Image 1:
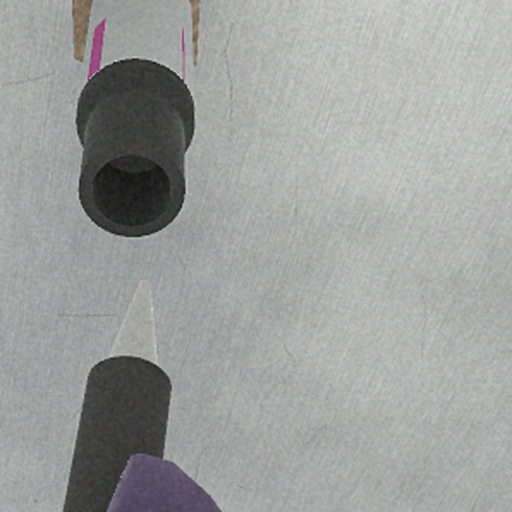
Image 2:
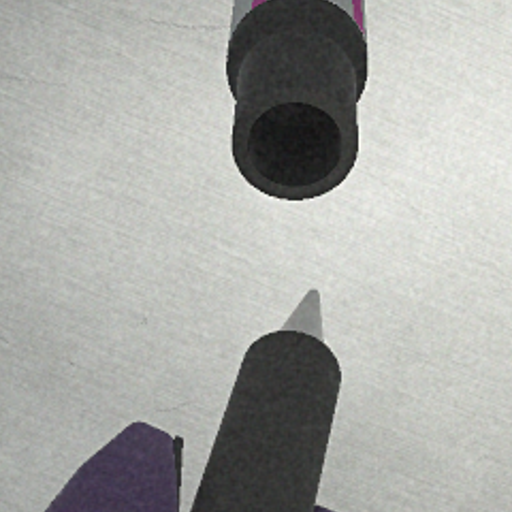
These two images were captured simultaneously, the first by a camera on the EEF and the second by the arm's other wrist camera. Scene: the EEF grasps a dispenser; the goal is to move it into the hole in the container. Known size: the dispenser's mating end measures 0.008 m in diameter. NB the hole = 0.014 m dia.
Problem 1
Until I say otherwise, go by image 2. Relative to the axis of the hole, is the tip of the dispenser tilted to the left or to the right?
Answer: Right
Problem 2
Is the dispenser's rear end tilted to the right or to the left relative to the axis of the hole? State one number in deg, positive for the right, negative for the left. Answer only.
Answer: -7
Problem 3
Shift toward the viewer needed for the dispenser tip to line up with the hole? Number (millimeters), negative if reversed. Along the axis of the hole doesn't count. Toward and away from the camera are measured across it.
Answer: 3.6
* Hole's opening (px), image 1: [131, 191]
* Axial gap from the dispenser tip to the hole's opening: 33.1 mm
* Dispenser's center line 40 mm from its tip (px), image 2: [263, 473]
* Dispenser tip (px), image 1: [144, 283]
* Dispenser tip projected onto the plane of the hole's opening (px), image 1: [148, 173]
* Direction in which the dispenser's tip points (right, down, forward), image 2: [0.17, -0.49, 0.85]
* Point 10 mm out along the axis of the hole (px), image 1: [130, 222]
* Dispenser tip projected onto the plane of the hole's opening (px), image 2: [314, 167]
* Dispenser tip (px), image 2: [313, 294]
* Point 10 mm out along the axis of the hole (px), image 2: [293, 179]
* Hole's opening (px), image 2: [294, 145]
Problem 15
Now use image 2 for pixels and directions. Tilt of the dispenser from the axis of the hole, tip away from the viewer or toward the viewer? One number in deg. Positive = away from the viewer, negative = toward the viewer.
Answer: 7
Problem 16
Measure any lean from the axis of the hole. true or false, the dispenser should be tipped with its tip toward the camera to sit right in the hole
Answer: true
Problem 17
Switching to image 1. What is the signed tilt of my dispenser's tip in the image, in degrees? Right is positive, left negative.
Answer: 5°
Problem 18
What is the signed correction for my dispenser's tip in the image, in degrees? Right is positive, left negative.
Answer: -5°
